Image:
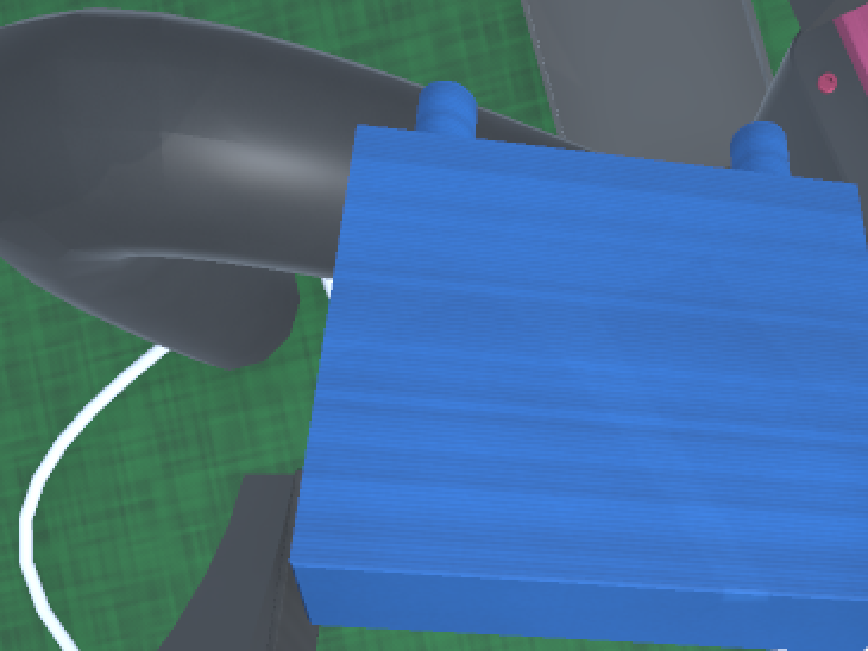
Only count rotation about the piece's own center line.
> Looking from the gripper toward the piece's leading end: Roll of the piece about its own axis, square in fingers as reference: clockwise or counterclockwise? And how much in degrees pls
Clockwise, 9°
